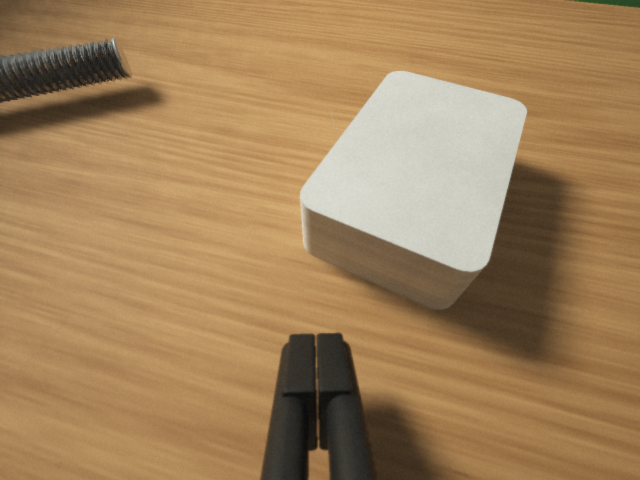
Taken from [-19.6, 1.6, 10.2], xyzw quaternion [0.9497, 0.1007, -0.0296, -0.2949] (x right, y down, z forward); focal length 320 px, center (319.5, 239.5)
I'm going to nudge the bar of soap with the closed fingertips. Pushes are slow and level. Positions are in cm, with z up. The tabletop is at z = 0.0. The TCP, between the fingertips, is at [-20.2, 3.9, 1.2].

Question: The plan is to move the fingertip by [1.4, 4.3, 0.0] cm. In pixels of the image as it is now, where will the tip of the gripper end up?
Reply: [382, 239]

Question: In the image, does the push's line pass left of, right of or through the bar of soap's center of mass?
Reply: Through it

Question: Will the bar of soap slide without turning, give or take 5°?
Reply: Yes.

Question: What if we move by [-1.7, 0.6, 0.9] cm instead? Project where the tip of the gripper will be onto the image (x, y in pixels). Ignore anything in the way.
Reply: [259, 311]

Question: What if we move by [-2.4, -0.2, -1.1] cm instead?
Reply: [238, 356]
